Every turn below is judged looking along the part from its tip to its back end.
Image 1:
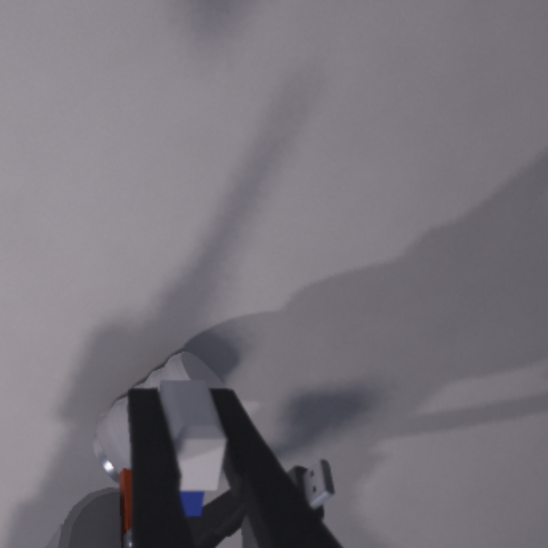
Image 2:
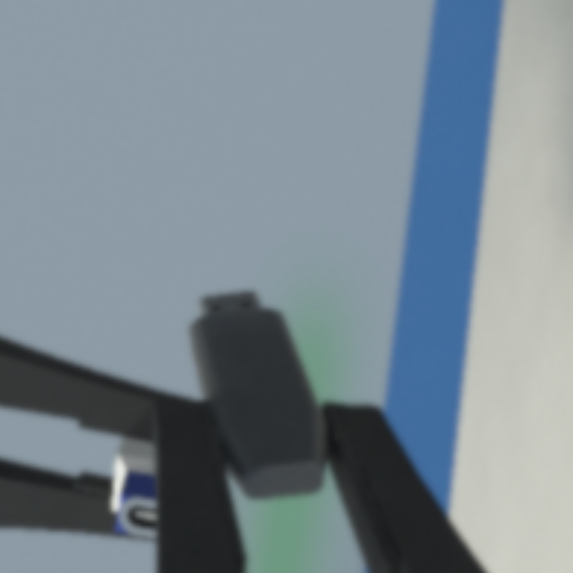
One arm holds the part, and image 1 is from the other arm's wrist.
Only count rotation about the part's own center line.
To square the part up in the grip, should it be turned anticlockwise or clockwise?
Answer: anticlockwise

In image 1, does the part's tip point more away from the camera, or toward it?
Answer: toward
